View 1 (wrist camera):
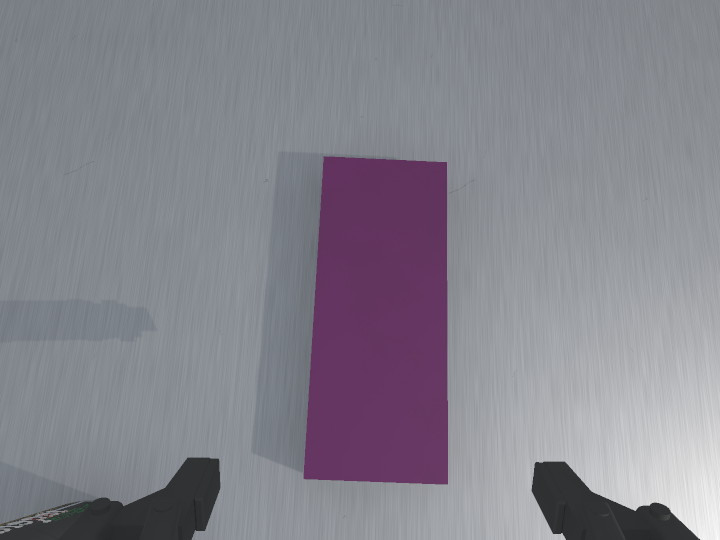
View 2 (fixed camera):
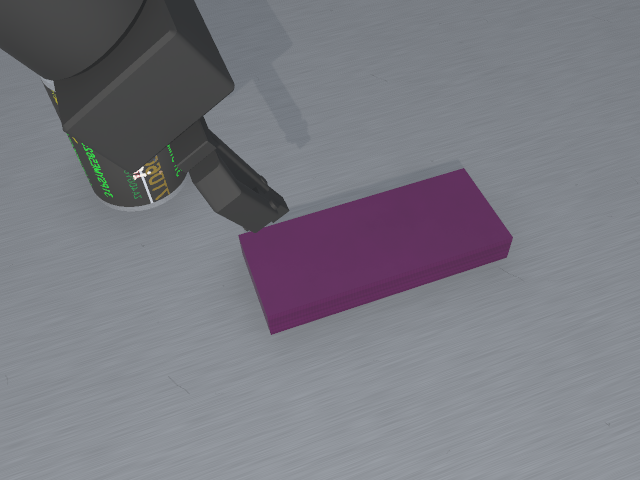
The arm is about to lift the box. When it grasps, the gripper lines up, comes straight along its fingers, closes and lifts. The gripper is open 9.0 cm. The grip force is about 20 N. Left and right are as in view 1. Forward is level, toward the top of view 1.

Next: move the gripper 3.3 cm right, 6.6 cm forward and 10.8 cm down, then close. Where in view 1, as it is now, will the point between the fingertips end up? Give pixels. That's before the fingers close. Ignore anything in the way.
(428, 316)

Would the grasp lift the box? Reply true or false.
false

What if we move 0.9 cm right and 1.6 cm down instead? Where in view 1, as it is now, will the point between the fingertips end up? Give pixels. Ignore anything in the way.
(403, 469)

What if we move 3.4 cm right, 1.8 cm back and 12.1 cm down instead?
(431, 487)

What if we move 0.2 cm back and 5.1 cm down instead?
(369, 466)

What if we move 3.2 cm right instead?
(488, 474)

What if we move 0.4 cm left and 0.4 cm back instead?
(362, 488)

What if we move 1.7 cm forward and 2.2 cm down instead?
(373, 414)

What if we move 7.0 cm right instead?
(617, 473)
